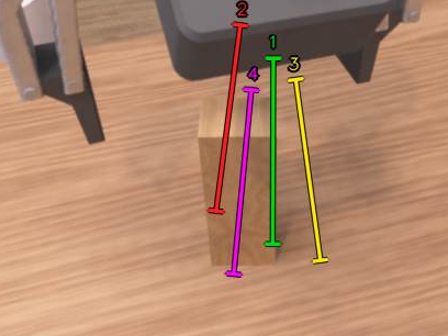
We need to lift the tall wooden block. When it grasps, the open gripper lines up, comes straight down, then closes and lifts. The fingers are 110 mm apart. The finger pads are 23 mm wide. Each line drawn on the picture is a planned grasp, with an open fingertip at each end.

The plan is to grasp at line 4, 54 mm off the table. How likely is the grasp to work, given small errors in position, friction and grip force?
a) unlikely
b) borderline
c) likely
c
